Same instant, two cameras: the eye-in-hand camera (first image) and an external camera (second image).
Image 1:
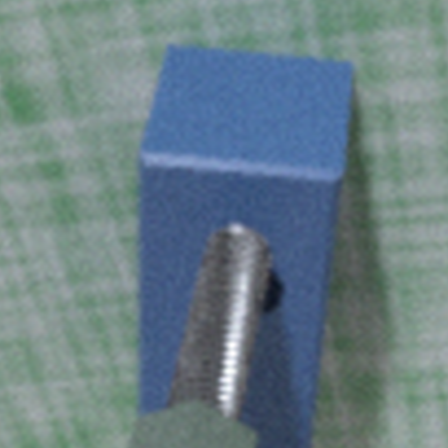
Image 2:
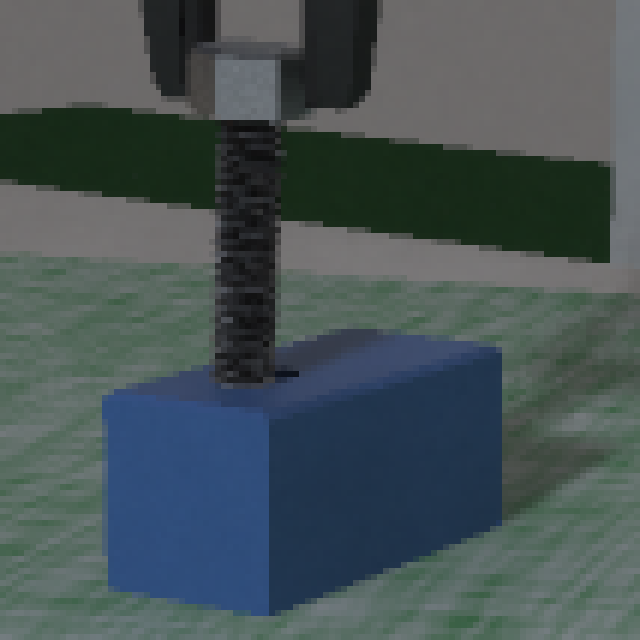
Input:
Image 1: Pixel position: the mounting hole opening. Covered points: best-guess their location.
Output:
(249, 290)
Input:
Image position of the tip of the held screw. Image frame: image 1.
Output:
(238, 250)
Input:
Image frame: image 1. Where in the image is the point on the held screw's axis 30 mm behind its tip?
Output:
(198, 434)
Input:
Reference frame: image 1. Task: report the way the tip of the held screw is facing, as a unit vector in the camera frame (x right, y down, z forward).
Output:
[0.03, -0.75, 0.66]
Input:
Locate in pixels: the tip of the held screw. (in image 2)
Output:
(242, 381)
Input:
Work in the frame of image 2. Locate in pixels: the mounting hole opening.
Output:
(263, 373)
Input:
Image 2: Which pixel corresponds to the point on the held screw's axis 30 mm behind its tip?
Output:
(250, 129)
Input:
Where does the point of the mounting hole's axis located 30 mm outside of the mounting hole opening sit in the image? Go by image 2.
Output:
(260, 125)
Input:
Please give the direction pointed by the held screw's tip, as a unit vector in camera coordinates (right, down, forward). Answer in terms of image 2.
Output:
[-0.07, 0.97, 0.25]
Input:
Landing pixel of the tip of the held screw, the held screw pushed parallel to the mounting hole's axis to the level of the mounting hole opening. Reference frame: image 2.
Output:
(242, 384)
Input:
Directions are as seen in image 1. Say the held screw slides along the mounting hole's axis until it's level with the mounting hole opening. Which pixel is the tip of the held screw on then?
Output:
(238, 248)
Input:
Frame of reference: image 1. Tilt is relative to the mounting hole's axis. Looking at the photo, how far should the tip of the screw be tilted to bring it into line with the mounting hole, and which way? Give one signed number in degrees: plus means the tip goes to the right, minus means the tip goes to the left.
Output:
-3°
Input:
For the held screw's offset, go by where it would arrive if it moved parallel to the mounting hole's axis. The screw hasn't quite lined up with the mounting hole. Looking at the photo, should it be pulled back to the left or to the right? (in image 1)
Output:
It should be pulled back to the right.
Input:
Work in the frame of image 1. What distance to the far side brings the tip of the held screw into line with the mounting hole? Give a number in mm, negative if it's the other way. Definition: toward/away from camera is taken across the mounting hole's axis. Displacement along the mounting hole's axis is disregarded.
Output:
6
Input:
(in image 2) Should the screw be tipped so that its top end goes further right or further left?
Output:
left
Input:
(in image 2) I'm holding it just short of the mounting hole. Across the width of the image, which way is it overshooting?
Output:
To the left.
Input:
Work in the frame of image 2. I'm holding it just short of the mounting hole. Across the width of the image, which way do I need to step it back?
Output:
To the right.
